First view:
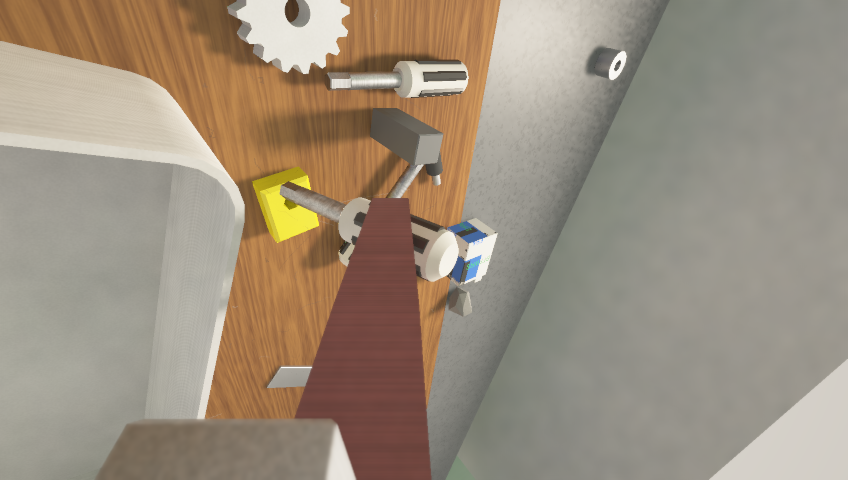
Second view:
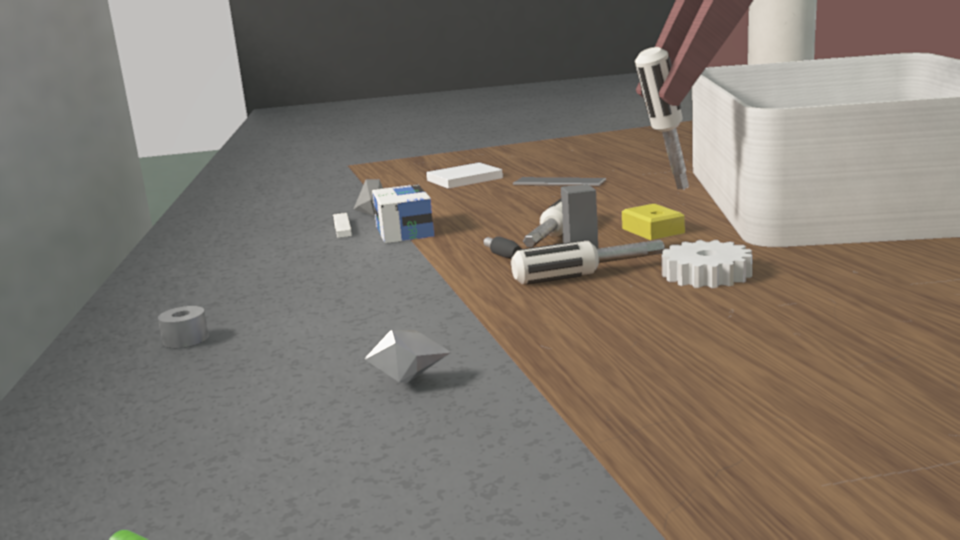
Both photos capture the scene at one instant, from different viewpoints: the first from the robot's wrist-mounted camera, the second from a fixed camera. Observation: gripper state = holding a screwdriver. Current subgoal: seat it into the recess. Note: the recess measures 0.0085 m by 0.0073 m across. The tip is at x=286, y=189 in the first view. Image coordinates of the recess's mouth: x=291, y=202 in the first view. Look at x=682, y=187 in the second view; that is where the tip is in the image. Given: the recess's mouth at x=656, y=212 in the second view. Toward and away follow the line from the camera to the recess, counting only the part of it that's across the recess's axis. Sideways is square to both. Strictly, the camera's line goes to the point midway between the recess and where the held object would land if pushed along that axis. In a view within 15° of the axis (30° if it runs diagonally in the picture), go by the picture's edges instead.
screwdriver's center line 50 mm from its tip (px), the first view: x=373, y=227
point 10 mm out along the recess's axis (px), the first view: x=300, y=212
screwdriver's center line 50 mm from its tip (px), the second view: x=663, y=107
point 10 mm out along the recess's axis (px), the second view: x=656, y=196
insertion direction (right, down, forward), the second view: [0.08, 0.95, 0.31]
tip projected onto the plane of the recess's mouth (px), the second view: x=683, y=217
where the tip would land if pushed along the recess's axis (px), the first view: x=270, y=172

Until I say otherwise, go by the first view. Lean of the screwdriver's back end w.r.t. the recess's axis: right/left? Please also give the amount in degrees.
right, 16.6°

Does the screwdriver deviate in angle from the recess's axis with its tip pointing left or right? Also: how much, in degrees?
left, 16.6°

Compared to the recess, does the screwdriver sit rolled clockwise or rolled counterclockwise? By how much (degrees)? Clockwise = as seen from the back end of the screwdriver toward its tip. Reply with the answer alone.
0.0°

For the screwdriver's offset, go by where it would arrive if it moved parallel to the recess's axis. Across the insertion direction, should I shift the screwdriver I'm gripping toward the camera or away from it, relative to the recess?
I should shift it away from the camera.

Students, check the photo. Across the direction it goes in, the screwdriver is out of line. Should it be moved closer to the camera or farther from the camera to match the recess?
Farther
